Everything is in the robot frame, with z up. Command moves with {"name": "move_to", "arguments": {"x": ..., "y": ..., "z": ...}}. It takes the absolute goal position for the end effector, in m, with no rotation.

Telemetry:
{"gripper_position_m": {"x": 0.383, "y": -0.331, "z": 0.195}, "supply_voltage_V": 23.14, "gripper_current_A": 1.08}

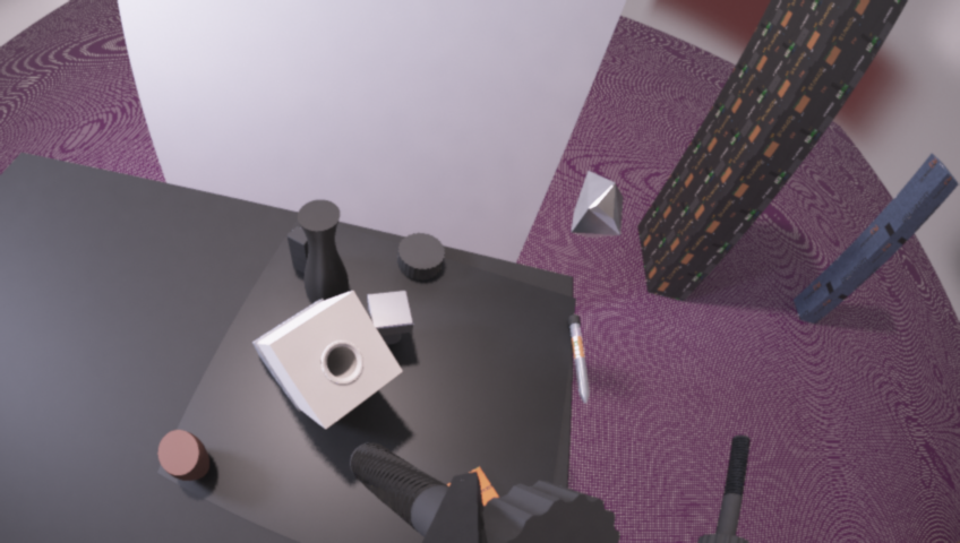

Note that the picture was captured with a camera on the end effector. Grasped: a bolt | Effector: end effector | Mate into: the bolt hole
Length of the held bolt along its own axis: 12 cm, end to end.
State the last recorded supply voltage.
23.14 V
